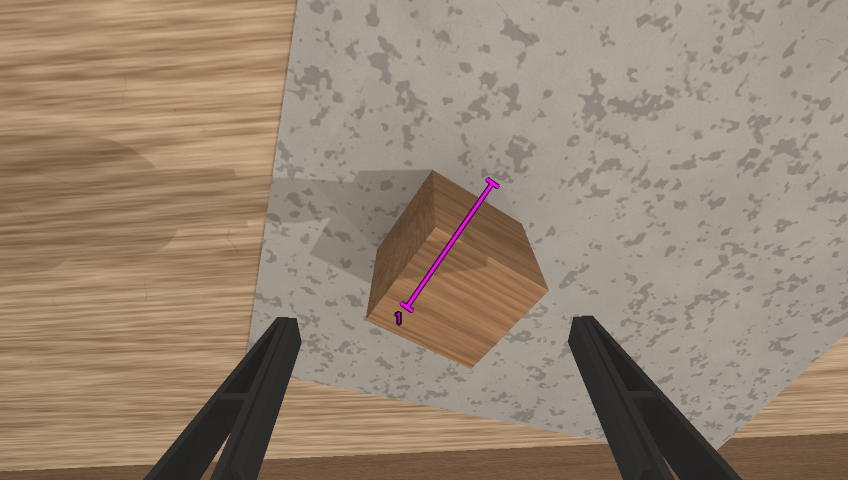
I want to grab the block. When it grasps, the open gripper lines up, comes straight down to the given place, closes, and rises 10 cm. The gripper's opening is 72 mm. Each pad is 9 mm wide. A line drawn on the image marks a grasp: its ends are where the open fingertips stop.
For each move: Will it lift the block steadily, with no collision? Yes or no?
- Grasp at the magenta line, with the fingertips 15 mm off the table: Yes
